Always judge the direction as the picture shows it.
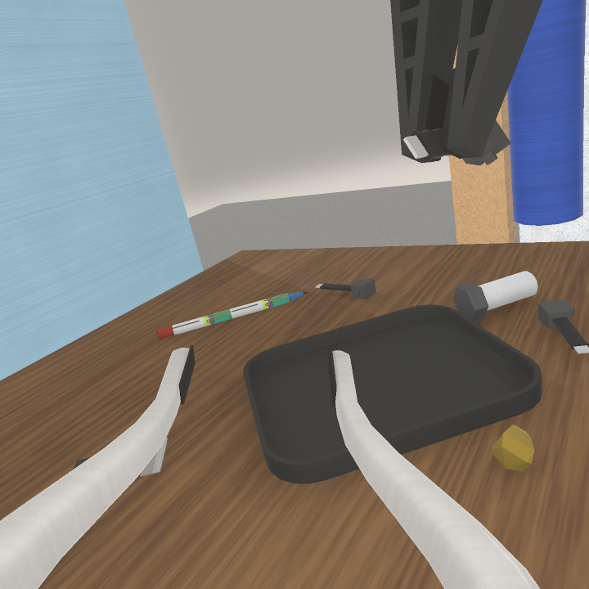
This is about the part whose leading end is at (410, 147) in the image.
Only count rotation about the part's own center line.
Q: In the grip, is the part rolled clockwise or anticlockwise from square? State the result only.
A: Anticlockwise
